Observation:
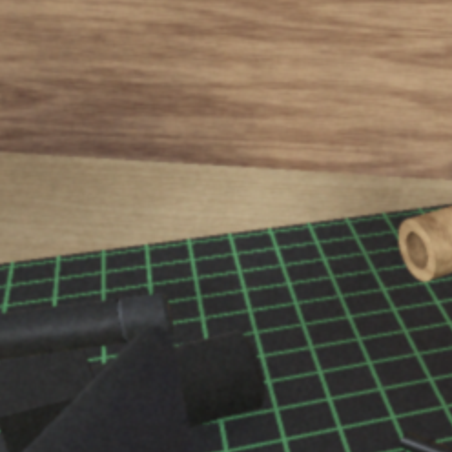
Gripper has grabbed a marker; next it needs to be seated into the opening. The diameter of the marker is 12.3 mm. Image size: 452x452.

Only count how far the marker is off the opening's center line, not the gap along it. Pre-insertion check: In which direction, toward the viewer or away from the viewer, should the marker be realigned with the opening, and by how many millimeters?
Away from the viewer, 3 mm

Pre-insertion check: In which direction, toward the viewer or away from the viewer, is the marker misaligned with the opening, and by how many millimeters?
Toward the viewer, 3 mm

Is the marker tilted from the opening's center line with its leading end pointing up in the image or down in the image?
down

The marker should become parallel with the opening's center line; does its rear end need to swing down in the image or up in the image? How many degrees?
down, 11 degrees

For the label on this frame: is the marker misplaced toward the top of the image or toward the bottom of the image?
Top

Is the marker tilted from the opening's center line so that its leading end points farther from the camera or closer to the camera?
closer

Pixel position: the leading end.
x=170, y=314

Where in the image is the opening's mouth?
x=416, y=250

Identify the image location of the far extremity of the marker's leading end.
x=171, y=315

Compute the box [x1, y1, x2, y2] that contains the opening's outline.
[405, 231, 428, 269]

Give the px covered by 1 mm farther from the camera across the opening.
1.5

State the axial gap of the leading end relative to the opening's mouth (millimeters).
82 mm

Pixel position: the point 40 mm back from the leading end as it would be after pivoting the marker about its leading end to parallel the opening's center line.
x=15, y=363
